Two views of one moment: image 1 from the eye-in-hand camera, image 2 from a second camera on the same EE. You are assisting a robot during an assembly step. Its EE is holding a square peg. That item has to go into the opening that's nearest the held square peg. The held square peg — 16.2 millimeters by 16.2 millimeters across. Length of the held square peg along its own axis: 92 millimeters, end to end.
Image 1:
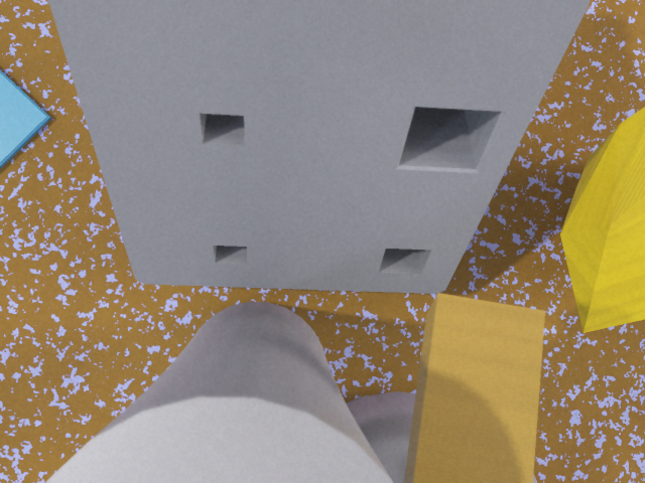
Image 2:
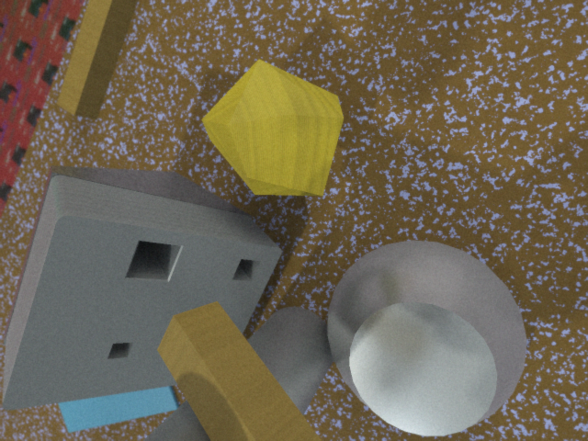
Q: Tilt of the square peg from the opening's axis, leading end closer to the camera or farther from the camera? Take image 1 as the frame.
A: Closer
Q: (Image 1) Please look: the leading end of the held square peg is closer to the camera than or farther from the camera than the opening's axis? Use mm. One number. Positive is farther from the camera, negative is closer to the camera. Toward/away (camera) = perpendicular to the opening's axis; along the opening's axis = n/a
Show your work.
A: Image 1: leading end at [480, 313], opening at [447, 142]
Image 2: leading end at [188, 324], opening at [154, 262]
Let g be the gap along the axis, d the offset away from image 1's camera, and s the offset to the right in image 1
s ≈ 0.6 mm
In image 1 it looks 28.6 mm out along the axis: 0.74 g + 0.67 d = 28.6
In image 2 it looks 0.8 mm across the axis (right is positive): 0.96 d + 0.29 s = 0.8
Solving: g = 38.1 mm, d = 0.7 mm
Answer: 0.7
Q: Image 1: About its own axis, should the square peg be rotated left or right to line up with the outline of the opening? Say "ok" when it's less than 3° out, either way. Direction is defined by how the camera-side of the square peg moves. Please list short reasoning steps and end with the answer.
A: Across its leading end, its midline runs from [431, 305] to [530, 322]
Matched to the opening, that would run from [432, 303] to [529, 323]
So it's rolled about 6° left
Answer: Right
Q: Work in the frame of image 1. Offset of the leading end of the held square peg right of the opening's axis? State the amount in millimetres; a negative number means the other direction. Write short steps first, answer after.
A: Leading end at [480, 313], opening at [447, 142]
Gap along the axis ≈ 38.1 mm
Pushed straight in, it lands at [451, 143]
Its miss has a component of 2.9 px right
Scale that way ≈ 5.15 px/mm
Offset = 2.9 / 5.15 = 0.6 mm
Answer: 0.6
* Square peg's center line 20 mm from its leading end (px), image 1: [467, 438]
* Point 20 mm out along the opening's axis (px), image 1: [461, 223]
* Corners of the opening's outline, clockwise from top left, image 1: [415, 109], [501, 113], [476, 171], [398, 167]
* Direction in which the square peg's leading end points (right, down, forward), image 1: [0.18, -0.93, 0.32]
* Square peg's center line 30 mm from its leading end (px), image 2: [242, 406]
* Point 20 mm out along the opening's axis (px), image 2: [169, 292]
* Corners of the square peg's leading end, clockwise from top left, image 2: [173, 315], [217, 301], [200, 332], [157, 349]
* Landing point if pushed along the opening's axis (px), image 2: [156, 260]
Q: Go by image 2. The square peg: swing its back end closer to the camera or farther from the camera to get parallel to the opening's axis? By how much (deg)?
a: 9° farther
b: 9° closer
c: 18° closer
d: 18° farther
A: c
